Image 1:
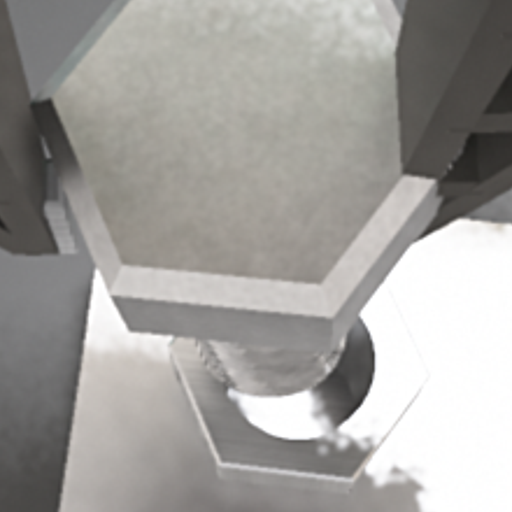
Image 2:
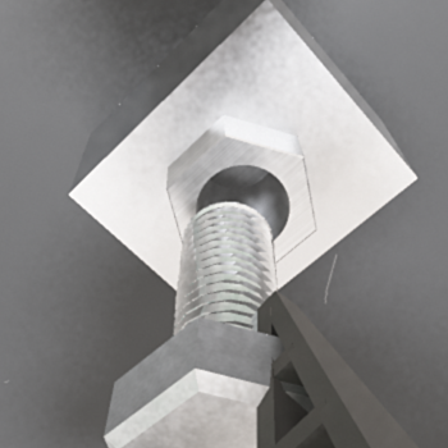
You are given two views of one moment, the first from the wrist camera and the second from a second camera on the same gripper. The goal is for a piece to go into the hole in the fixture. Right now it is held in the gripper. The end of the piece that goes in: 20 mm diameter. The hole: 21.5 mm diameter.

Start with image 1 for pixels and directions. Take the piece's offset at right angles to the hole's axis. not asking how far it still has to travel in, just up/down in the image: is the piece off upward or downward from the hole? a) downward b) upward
b
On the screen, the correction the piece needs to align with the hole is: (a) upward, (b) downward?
(b) downward
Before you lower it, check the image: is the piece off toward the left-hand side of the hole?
Yes
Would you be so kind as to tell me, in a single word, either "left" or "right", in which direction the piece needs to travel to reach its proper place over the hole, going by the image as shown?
right
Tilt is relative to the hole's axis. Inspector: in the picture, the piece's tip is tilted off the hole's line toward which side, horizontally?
Right
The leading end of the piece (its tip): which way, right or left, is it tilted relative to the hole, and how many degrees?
Right, 3°
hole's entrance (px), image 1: [298, 360]
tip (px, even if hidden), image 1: [271, 327]
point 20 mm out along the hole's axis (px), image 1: [304, 323]
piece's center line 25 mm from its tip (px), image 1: [263, 271]
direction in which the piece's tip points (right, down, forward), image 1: [0.08, 0.25, 0.97]
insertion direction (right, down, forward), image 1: [0.02, 0.25, 0.97]
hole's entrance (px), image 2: [243, 210]
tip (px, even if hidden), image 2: [228, 241]
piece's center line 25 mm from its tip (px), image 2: [227, 304]
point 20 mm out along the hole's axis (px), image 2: [247, 249]
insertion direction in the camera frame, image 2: [-0.02, -0.55, 0.83]
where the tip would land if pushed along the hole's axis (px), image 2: [226, 218]
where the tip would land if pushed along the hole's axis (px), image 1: [270, 348]
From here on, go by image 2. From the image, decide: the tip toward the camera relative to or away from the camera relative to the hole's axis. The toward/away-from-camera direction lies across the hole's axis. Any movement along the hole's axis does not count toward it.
away
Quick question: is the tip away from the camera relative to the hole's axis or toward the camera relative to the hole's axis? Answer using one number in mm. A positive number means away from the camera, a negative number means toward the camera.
1.6
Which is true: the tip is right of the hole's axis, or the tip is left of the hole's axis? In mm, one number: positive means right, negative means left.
-3.9
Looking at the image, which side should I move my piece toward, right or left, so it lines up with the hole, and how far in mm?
Right, 3.9 mm
